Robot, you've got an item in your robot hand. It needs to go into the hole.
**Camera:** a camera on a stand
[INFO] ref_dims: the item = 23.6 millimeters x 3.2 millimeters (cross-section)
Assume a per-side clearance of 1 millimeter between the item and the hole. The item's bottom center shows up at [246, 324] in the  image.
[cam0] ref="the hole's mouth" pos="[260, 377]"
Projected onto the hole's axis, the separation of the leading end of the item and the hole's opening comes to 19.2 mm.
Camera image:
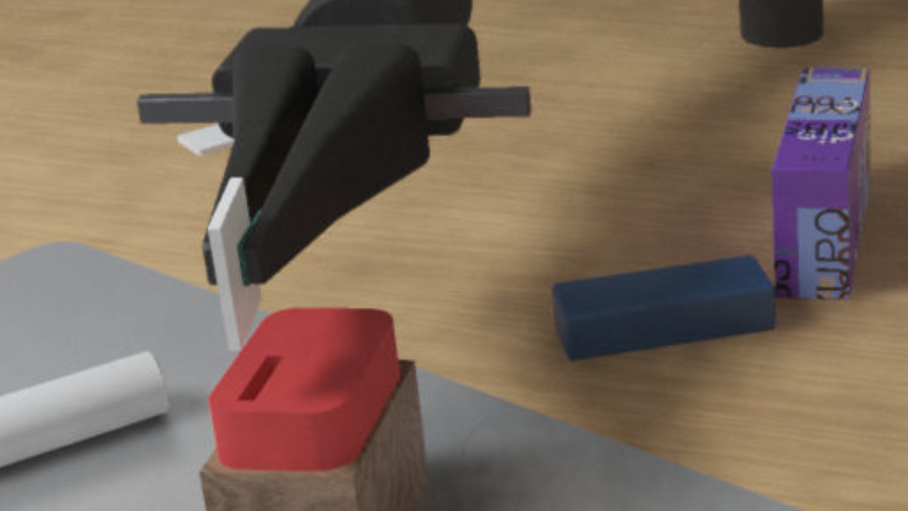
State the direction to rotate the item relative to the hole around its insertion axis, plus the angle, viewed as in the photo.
clockwise, 4°
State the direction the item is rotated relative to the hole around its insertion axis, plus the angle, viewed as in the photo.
counterclockwise, 4°
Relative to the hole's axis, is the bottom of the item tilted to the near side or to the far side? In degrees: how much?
11 degrees to the far side
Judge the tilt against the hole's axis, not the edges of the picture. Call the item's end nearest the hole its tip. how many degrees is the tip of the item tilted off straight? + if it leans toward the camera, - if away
-11°
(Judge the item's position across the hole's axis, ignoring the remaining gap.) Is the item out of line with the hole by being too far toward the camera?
Yes
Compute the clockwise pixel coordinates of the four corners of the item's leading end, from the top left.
[250, 298], [262, 298], [241, 351], [229, 351]
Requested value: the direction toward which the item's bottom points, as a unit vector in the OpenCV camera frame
[-0.02, 0.82, 0.57]
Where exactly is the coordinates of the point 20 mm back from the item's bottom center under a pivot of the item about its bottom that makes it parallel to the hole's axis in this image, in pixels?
[235, 259]
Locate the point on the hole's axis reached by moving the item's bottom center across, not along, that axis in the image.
[251, 317]
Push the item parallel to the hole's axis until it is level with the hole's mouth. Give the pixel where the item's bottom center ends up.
[255, 385]
